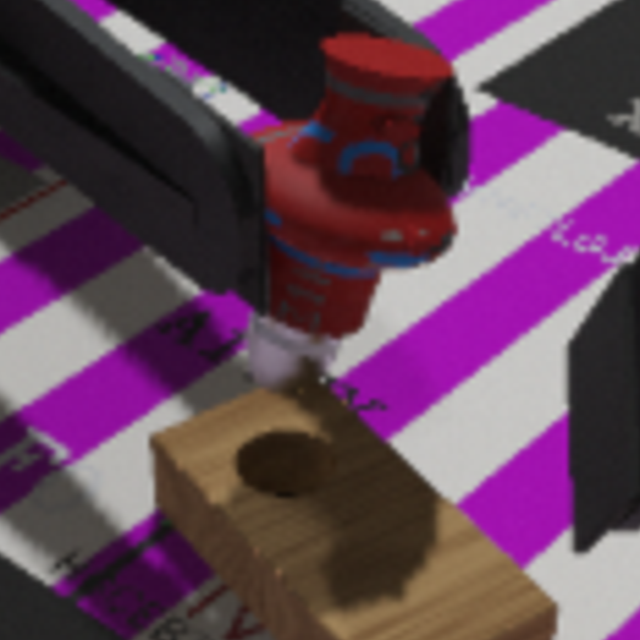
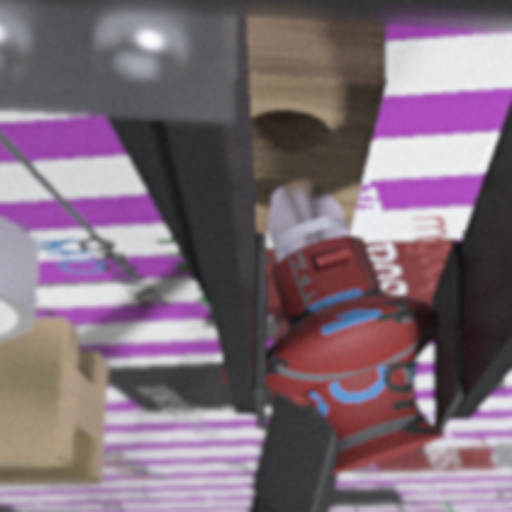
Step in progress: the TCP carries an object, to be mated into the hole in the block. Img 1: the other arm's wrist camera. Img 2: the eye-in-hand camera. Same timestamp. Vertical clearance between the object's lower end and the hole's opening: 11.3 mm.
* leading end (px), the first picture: x=278, y=381
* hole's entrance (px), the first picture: x=285, y=462
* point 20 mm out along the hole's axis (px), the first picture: x=282, y=338
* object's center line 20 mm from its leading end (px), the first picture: x=327, y=239
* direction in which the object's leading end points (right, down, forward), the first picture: [-0.31, 0.76, 0.57]
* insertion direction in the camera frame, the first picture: [-0.02, 0.68, 0.73]
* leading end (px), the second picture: x=293, y=191
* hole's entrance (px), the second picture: x=288, y=131
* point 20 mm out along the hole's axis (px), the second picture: x=286, y=251
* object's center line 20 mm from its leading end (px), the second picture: x=338, y=312
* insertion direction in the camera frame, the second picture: [-0.01, -0.98, 0.20]
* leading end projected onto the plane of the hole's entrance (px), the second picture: x=294, y=123
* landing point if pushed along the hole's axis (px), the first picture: x=280, y=448

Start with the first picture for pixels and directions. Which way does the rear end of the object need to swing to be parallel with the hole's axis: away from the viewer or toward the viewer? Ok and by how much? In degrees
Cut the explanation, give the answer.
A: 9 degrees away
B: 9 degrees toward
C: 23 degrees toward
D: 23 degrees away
B

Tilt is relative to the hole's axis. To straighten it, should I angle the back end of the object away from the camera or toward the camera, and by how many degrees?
Toward the camera, 9 degrees

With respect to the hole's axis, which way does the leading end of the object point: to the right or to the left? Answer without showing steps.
left

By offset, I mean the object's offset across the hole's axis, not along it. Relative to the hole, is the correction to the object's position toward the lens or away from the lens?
Toward the lens

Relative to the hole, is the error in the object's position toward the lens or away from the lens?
Away from the lens

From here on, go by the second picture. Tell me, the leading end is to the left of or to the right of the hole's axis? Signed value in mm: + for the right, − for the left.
1

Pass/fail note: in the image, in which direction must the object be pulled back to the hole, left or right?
Left
